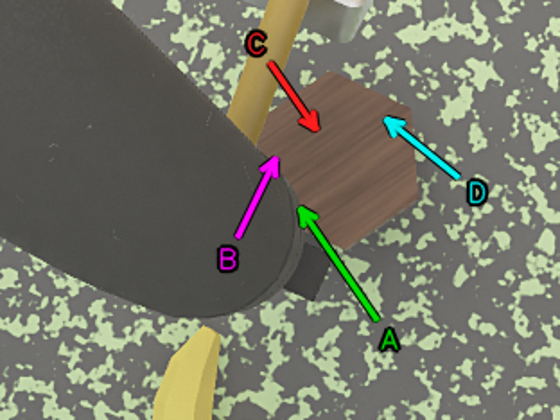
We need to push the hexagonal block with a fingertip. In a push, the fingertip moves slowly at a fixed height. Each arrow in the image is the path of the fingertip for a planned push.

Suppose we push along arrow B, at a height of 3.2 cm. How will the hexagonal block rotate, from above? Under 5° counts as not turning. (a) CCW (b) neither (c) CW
c
